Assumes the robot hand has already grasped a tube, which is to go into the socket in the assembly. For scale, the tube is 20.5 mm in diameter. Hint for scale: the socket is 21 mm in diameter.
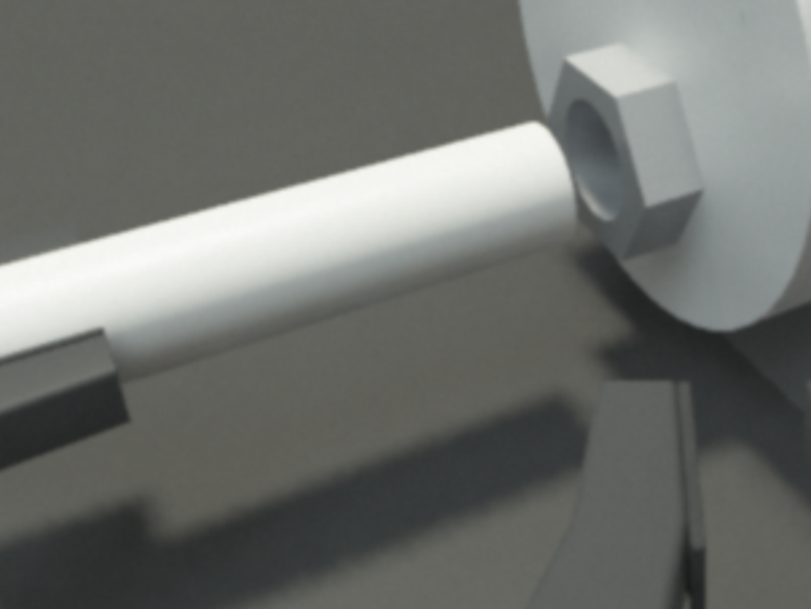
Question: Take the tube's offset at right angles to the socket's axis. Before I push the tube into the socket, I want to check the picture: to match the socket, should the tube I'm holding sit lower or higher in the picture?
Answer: higher

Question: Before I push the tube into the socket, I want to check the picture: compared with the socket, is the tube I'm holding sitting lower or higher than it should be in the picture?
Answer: lower
